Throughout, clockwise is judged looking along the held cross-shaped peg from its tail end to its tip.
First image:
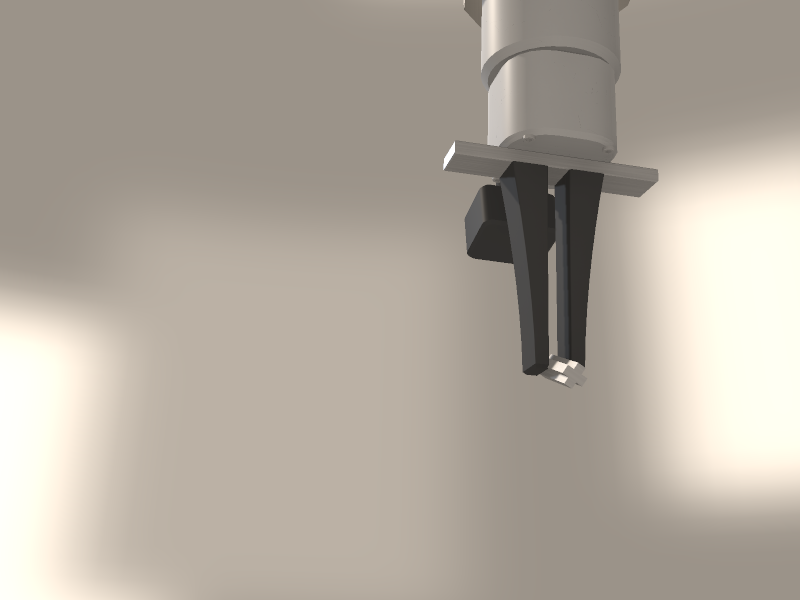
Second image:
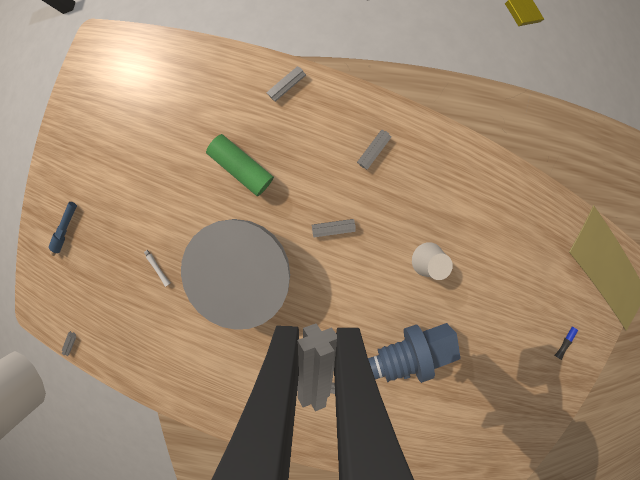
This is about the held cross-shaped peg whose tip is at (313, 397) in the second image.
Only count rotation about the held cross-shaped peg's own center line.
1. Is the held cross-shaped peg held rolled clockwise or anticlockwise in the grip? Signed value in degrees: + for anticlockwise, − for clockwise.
+28

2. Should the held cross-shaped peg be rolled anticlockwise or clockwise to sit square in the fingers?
clockwise
